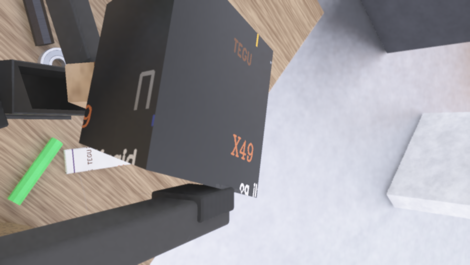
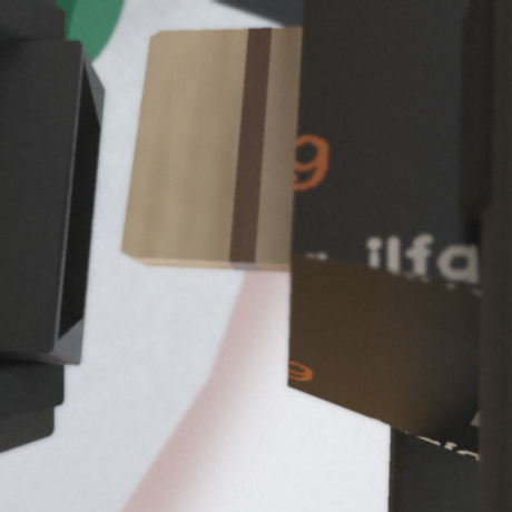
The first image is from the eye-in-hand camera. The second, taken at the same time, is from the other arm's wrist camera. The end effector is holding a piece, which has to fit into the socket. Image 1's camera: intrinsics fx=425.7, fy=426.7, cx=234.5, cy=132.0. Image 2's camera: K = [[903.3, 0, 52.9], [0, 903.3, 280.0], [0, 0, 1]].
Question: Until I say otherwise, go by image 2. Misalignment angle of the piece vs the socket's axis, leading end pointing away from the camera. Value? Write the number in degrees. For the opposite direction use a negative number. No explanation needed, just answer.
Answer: 0.0

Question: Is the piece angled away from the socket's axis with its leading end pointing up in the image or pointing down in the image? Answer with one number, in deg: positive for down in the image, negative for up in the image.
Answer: 0.0

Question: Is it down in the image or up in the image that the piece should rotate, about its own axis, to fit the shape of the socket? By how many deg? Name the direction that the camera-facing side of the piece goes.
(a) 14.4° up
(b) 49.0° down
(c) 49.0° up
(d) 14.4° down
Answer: d

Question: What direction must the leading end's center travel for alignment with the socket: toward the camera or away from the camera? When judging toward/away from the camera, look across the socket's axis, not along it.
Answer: Toward

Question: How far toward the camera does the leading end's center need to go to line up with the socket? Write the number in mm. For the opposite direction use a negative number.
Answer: 3.7
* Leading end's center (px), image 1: (98, 97)
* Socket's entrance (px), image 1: (67, 91)
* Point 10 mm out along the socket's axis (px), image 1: (90, 90)
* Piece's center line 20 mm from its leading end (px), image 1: (147, 96)
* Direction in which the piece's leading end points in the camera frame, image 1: [-0.89, -0.02, 0.45]
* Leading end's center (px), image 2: (140, 160)
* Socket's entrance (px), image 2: (82, 208)
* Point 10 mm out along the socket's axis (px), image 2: (162, 211)
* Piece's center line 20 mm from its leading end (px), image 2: (306, 162)
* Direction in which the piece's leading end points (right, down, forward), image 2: [-0.96, -0.05, 0.26]
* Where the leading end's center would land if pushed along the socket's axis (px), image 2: (90, 159)
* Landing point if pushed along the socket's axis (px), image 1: (84, 98)
